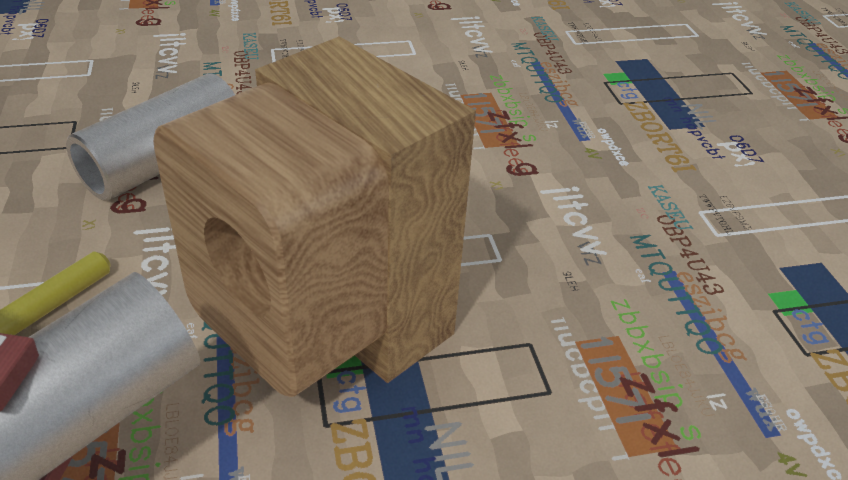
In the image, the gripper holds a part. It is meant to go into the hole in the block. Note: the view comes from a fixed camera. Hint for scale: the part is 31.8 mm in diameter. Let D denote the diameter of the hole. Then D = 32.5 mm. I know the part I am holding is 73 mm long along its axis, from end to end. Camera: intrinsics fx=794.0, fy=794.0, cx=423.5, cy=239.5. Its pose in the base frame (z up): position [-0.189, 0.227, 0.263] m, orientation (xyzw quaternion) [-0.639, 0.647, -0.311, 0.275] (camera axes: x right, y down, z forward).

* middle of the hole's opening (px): (236, 268)
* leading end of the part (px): (165, 319)
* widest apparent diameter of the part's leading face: 113 px
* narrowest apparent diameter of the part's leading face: 22 px
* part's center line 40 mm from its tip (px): (31, 408)
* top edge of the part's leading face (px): (132, 272)
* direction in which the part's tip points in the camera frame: [0.71, -0.53, 0.48]
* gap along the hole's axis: 23 mm
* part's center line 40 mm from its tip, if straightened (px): (25, 397)
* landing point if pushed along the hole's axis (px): (234, 281)
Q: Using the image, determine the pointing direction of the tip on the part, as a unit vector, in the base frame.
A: [0.68, -0.72, 0.11]
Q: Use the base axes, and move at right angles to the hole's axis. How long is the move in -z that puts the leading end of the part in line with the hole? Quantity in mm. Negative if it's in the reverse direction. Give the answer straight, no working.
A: -7
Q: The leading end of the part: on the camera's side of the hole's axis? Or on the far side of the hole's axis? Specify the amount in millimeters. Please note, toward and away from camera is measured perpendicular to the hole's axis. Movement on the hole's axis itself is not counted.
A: far side, 7 mm
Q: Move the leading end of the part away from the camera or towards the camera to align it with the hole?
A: towards
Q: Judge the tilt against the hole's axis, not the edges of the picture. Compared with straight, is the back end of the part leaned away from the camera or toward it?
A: Away from the camera
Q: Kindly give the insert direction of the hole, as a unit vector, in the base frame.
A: [0.68, -0.73, 0.00]
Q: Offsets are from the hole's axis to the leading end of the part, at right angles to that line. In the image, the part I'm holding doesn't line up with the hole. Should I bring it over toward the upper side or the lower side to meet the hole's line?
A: upper
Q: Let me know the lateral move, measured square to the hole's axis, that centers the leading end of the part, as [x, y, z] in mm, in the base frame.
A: [-2.0, -1.8, 7.1]
